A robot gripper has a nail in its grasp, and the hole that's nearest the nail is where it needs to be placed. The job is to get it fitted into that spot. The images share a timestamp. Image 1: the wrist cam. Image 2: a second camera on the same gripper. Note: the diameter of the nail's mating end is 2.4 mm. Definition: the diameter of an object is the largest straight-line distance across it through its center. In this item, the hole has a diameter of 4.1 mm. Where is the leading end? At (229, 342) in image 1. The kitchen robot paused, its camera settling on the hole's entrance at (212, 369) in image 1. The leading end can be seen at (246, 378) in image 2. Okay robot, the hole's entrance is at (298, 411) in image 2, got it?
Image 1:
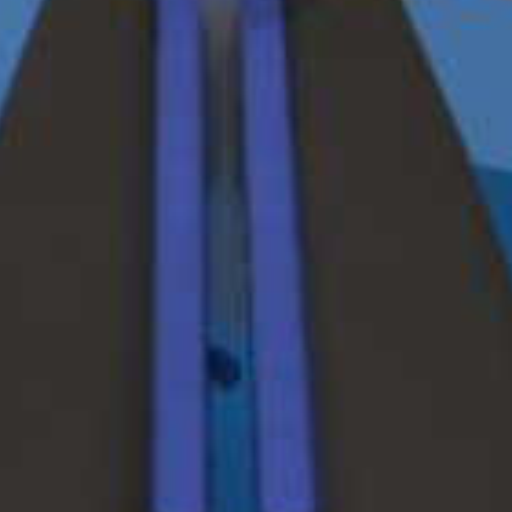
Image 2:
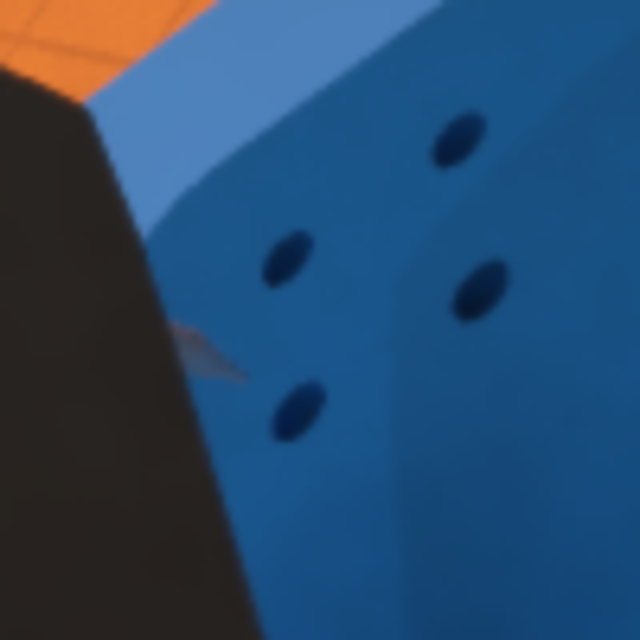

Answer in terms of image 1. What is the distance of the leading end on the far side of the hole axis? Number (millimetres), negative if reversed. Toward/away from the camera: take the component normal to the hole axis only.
-0.8
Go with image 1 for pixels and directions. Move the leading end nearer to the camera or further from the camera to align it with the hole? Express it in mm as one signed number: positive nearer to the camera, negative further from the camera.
-0.8
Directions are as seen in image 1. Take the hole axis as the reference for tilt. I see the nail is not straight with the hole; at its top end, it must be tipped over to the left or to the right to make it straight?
It must be tipped to the right.
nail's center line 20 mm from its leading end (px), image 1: (223, 137)
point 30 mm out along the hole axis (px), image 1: (341, 79)
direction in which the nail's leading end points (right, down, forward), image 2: [0.88, 0.41, 0.25]
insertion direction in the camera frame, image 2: [0.71, 0.58, 0.40]
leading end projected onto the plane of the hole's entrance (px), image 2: (299, 421)
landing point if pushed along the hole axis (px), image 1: (212, 379)
